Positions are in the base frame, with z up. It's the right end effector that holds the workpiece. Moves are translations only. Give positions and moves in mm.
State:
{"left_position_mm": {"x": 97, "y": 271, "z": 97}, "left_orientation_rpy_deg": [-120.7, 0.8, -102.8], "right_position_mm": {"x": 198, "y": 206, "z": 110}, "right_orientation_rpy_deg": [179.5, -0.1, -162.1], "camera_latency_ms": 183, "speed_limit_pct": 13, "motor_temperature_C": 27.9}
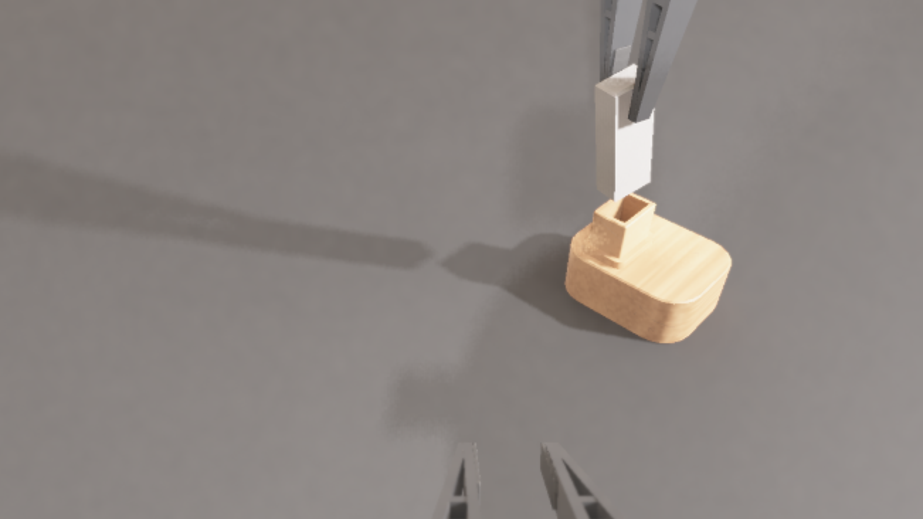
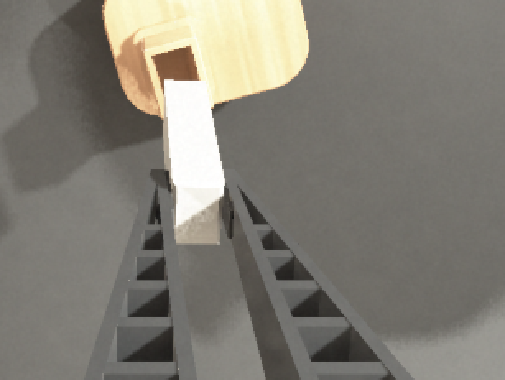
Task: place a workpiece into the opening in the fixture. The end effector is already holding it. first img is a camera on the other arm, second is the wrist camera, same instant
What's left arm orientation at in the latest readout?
[-120.7, 0.8, -102.8]
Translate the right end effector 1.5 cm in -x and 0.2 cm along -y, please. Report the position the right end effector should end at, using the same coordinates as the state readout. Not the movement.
{"x": 183, "y": 204, "z": 110}
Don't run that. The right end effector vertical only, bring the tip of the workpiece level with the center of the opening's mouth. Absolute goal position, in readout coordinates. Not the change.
{"x": 198, "y": 206, "z": 101}
